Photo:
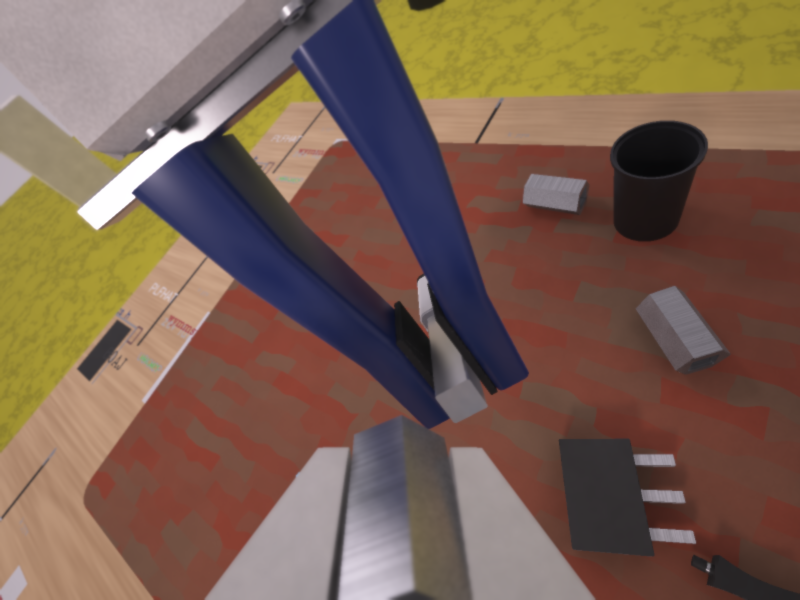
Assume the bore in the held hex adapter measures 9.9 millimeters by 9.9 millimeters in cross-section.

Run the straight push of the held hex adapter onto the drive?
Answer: Not yet. Tilt the held hex adapter's rear end 3 degrees to the left, pivoting on its leading end. Roll it 8 degrees anticlockwise, as seen from its rear end. Move the held hex adapter 14.6 mm to the right and 4.0 mm away from the viewer. Then slide it straight on.
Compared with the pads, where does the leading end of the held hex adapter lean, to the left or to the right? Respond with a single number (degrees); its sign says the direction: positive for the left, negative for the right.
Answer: 2
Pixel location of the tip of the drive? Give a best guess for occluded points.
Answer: (461, 401)
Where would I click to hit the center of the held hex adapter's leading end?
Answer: (397, 455)
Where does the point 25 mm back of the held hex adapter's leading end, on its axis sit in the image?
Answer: (404, 593)
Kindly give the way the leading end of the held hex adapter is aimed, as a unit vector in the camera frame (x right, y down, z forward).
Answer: [-0.04, -0.38, 0.92]
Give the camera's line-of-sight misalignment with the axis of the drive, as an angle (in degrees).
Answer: 37 degrees
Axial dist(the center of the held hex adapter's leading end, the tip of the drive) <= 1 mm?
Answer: No
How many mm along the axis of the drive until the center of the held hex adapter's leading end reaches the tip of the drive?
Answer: 20.3 mm
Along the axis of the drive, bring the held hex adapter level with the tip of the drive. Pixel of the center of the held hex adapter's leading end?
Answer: (399, 392)
